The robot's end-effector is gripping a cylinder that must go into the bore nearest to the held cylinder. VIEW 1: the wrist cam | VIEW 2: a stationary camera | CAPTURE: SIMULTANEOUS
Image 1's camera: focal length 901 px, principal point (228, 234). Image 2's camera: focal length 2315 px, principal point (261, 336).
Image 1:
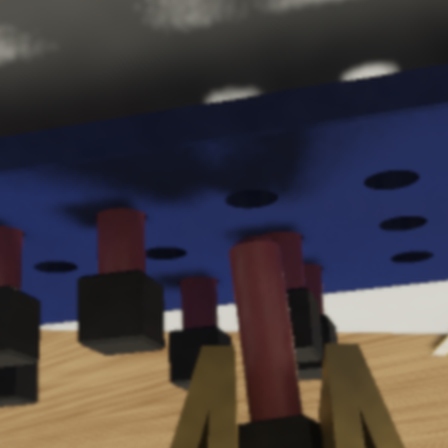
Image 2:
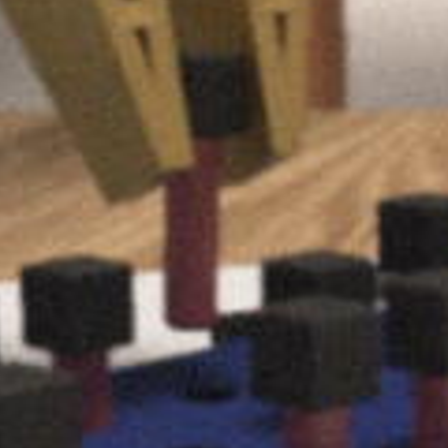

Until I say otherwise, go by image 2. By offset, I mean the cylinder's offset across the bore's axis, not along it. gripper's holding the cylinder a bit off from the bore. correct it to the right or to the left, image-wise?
to the right

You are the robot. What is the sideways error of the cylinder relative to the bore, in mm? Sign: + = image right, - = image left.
-2 mm

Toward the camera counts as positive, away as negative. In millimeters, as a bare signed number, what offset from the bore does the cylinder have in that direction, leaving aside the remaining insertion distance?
-3

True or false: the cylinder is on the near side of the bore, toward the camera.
False

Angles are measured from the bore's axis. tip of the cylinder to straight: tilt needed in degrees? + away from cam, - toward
+2°

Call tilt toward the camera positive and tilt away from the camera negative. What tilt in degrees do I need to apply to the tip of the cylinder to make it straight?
-2°

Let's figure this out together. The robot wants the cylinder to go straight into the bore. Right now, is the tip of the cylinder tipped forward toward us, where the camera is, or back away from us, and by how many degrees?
Forward toward us, 2 degrees.

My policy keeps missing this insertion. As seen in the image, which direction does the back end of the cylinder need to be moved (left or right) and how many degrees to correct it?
Left, 3 degrees

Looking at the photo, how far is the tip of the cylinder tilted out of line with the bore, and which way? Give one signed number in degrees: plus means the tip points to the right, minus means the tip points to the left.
-3°
